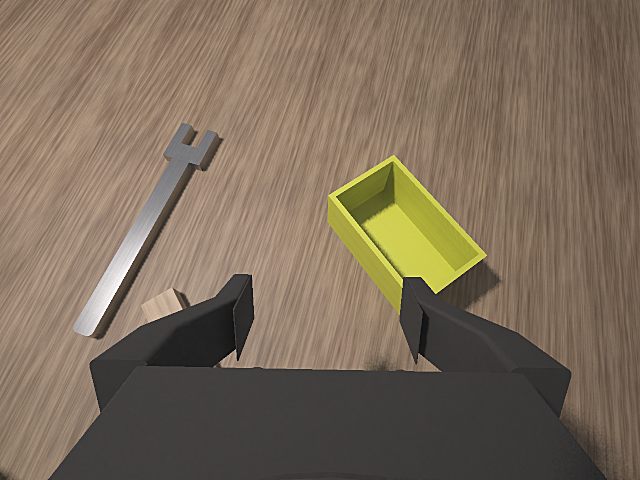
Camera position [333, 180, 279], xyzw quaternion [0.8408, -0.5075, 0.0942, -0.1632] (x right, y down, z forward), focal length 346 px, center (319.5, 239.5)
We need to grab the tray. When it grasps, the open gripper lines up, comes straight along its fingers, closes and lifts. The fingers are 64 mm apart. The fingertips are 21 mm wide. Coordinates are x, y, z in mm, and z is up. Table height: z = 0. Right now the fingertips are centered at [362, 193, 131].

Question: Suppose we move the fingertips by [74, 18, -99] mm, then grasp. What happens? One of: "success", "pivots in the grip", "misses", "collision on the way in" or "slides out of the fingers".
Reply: success
